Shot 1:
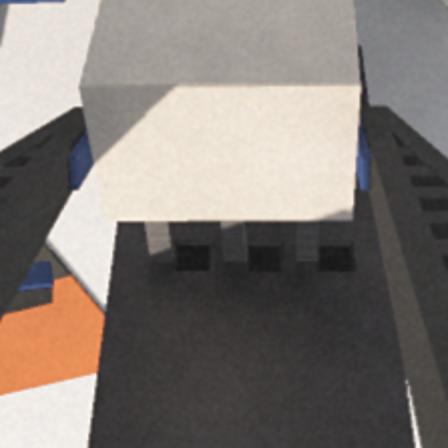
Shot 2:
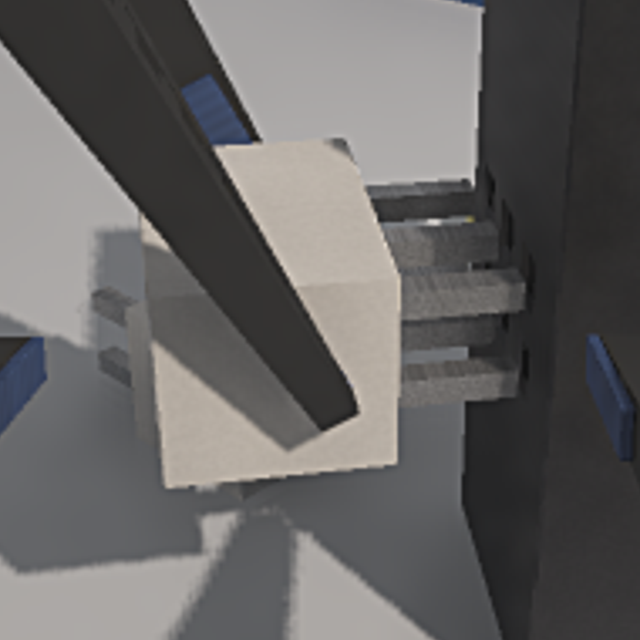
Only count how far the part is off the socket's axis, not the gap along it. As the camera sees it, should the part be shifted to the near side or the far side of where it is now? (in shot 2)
the far side
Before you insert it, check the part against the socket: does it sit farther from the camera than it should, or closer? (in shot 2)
Closer
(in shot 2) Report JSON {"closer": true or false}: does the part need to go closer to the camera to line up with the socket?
{"closer": false}
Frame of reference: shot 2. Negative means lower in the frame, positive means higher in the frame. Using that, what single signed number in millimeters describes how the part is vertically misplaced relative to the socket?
-0.8 mm
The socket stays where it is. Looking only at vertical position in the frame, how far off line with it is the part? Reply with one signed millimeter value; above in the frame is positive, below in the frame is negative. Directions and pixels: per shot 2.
-0.8 mm
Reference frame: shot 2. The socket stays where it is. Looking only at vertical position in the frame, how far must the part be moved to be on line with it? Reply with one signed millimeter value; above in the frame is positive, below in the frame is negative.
+0.8 mm
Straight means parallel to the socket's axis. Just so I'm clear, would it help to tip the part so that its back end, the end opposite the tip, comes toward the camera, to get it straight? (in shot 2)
No
